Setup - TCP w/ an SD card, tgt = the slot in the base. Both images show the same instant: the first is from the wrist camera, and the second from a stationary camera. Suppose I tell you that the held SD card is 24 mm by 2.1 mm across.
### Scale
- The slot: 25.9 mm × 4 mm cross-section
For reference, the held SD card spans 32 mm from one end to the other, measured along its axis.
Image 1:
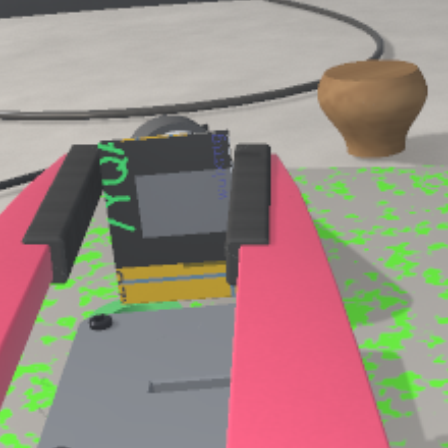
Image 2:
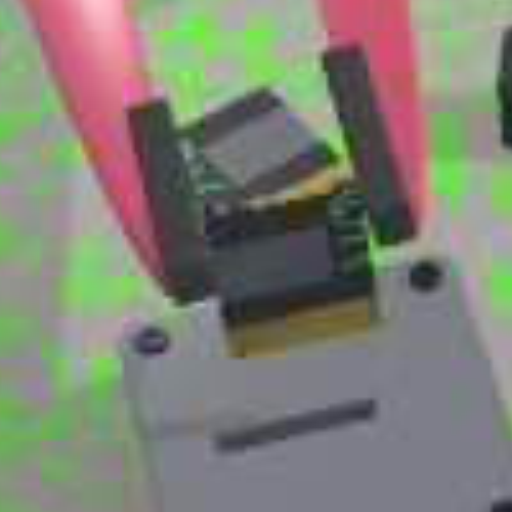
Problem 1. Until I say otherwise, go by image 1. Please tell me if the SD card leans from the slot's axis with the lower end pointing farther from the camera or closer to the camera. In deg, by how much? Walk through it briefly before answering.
Lower end at [183, 298]
30 mm back along its center line: [163, 147]
If it were straight, that would be at [162, 149]
The difference has a component of 2.0 px farther from the camera
At about 1.52 px/mm, that's 2.0 / 1.52 = 1.3 mm
Its upper end leans asin(1.3 / 30) = 2° that way, so its lower end points closer to the camera
Final answer: closer, 2°
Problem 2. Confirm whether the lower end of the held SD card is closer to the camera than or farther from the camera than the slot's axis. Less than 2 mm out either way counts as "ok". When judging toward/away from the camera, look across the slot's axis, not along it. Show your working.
Image 1: lower end at [183, 298], slot at [215, 381]
Image 2: lower end at [305, 339], slot at [294, 425]
Let g be the gap along the axis, d the offset away from image 1's camera, and s the offset to the right in image 1
s ≈ -4.0 mm
In image 1 it looks 16.6 mm out along the axis: 0.86 g + 0.5 d + 0.01 s = 16.6
In image 2 it looks 12.7 mm out along the axis: 0.68 g - 0.72 d - 0.14 s = 12.7
Solving: g = 18.8 mm, d = 0.9 mm
Final answer: ok
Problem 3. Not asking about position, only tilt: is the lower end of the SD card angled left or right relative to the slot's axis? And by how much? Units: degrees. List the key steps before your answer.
Lower end at [183, 298]
30 mm back along its center line: [163, 147]
If it were straight, that would be at [162, 149]
The difference has a component of 1.6 px right
At about 5.51 px/mm, that's 1.6 / 5.51 = 0.3 mm
Its upper end leans asin(0.3 / 30) = 1° that way, so its lower end points left
Final answer: left, 1°
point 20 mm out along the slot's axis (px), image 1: [203, 291]
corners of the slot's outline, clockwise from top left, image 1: [152, 381], [280, 370], [280, 381], [150, 391]
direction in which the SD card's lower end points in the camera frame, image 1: [0.09, 0.96, 0.28]
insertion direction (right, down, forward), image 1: [0.09, 0.94, 0.32]
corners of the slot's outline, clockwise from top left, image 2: [212, 435], [371, 397], [376, 415], [217, 453]
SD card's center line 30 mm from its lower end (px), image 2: [281, 207]
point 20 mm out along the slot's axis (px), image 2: [278, 338]
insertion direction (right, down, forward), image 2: [0.06, 0.62, 0.78]
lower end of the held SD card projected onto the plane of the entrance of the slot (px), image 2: [320, 421]
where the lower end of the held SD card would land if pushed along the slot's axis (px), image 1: [195, 382]
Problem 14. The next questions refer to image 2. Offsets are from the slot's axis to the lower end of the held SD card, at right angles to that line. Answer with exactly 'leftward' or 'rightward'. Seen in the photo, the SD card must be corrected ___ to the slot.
leftward
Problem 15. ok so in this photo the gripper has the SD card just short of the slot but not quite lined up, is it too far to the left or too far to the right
too far to the right
